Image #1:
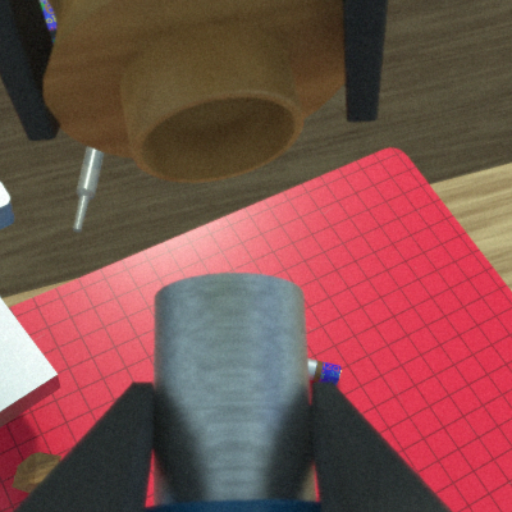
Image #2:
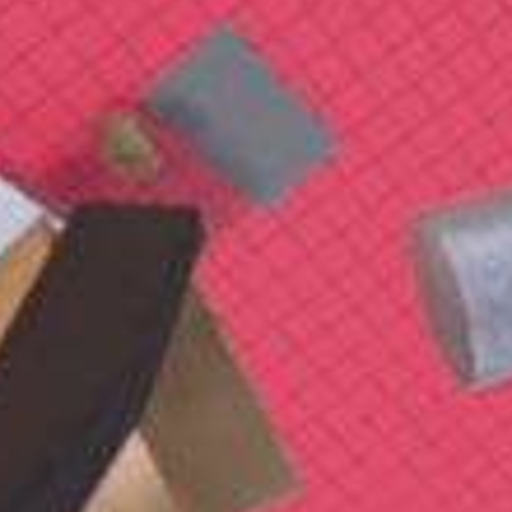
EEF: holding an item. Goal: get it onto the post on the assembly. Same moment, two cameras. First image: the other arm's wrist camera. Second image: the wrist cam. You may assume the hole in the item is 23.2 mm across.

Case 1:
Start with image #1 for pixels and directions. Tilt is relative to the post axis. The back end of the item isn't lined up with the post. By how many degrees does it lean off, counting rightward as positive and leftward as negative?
-10°
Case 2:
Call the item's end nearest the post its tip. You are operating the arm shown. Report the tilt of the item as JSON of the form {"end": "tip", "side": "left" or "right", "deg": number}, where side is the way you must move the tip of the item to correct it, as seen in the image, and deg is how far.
{"end": "tip", "side": "left", "deg": 10}
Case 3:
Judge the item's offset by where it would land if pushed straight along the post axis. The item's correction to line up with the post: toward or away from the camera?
Away
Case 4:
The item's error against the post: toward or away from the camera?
Toward
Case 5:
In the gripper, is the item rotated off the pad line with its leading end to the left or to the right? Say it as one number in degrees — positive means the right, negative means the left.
13
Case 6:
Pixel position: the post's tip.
(229, 299)
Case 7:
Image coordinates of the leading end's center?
(218, 141)
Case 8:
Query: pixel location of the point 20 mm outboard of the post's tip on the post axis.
(225, 174)
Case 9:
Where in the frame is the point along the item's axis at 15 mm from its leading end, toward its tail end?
(199, 56)
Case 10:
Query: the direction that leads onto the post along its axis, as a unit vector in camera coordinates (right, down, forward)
[0.03, 0.95, -0.32]
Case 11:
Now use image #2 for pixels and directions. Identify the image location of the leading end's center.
(249, 381)
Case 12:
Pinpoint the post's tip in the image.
(439, 300)
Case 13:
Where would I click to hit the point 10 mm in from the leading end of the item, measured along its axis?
(161, 421)
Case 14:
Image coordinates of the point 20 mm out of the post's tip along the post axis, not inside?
(269, 348)
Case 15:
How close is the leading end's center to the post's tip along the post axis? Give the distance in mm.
23 mm
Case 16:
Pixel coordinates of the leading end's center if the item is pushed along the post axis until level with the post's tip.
(451, 323)
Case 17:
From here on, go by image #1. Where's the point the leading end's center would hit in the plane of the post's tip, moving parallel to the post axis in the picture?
(222, 290)
